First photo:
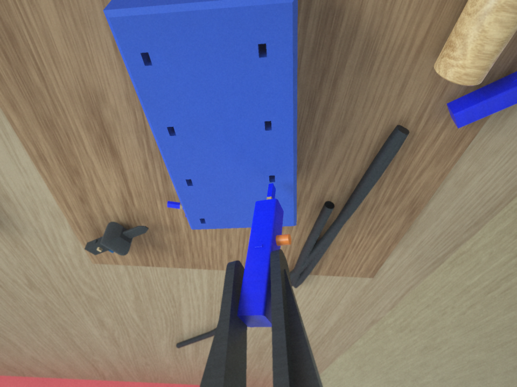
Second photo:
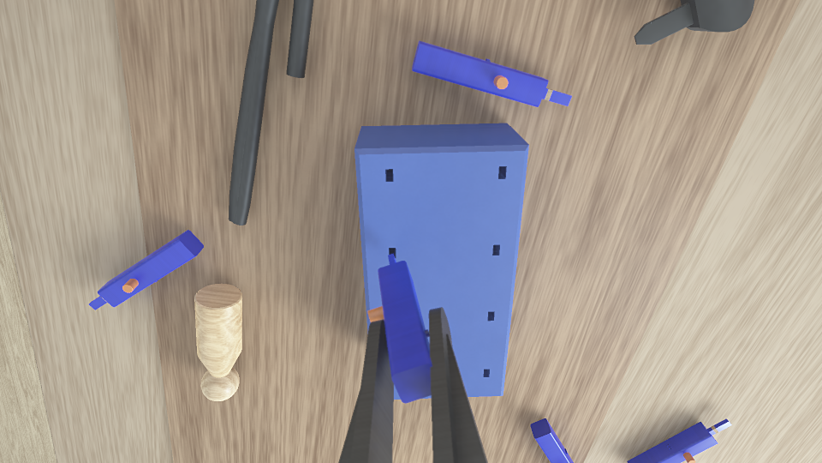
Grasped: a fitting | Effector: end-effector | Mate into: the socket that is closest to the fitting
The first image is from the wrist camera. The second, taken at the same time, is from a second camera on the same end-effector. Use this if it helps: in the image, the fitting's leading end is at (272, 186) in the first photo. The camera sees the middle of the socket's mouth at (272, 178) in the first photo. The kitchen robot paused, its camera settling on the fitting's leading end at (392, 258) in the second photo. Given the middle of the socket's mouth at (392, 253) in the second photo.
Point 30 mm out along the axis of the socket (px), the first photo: (273, 239)
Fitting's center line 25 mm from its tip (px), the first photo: (265, 236)
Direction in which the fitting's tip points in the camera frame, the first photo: [0.12, -0.75, 0.65]
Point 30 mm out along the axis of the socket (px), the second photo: (391, 305)
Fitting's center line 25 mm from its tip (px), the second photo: (400, 302)
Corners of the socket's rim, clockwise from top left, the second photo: (388, 247), (395, 247), (396, 258), (389, 258)
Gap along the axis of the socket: 4.0 mm
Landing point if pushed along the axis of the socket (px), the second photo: (392, 252)
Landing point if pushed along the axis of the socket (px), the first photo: (272, 179)
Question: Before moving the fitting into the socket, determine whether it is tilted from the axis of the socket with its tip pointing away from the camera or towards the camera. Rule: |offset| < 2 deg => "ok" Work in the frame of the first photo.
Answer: ok
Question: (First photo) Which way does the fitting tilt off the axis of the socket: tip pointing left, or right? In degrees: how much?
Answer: 6 deg right
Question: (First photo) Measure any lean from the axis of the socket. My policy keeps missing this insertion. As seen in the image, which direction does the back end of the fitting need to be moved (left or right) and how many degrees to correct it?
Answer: Right, 6 degrees
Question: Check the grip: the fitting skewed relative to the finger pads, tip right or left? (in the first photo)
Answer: Right
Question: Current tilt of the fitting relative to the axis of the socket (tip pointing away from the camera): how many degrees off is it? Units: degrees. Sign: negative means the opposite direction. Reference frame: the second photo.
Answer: 0
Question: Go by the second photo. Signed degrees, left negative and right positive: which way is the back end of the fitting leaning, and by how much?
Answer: +6°
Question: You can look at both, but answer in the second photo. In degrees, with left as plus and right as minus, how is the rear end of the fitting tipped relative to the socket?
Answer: -6°
